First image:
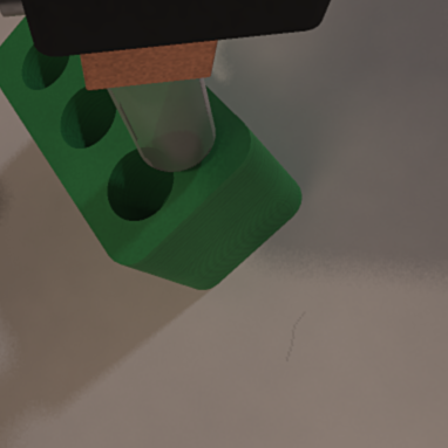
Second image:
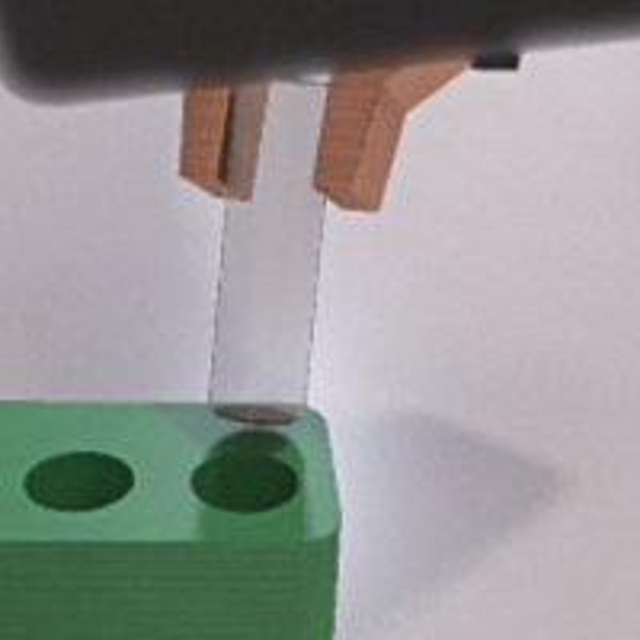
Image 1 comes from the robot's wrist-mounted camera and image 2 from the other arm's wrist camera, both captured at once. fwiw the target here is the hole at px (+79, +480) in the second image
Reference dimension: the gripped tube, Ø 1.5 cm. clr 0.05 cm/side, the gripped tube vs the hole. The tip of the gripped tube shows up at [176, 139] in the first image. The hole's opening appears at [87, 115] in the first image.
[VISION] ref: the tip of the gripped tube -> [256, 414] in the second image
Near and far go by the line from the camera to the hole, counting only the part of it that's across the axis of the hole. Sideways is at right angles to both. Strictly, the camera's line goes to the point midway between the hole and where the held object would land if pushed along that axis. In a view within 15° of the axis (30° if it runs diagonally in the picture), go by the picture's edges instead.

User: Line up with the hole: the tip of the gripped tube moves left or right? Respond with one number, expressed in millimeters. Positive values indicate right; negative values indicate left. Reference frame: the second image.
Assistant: -26.1
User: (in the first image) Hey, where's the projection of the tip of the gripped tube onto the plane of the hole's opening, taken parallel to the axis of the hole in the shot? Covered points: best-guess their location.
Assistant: [186, 147]
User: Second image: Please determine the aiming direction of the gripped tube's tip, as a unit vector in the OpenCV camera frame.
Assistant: [-0.09, 0.99, 0.09]
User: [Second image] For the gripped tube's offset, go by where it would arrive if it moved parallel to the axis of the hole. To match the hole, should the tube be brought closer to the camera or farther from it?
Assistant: Closer
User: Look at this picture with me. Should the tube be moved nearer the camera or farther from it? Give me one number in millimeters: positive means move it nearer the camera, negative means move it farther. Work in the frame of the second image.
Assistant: +11.0 mm
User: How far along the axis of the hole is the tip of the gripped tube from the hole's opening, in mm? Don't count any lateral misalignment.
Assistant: 4.1 mm
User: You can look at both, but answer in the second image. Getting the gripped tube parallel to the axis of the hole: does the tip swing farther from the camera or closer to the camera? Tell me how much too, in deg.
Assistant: 17 degrees farther
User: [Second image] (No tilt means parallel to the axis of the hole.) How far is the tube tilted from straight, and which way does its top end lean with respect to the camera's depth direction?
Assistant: 17 degrees, top end away from the camera
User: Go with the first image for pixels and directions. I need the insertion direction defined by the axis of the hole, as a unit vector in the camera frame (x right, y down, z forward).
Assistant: [0.51, 0.25, 0.83]
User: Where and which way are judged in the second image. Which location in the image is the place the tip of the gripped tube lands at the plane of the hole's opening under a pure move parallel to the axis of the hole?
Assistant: [255, 437]
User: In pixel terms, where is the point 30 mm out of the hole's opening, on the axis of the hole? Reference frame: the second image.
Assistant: [72, 290]
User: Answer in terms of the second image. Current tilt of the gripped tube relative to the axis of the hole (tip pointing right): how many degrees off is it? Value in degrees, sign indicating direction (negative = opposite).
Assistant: -5
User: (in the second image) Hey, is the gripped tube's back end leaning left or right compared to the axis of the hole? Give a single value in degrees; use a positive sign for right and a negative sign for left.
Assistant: 5
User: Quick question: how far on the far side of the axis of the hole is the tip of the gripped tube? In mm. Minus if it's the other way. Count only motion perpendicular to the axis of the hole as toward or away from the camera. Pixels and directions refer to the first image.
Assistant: -27.4
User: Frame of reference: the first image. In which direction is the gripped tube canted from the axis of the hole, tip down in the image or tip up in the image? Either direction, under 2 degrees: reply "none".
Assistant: down
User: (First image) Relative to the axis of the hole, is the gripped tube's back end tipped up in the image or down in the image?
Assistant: up
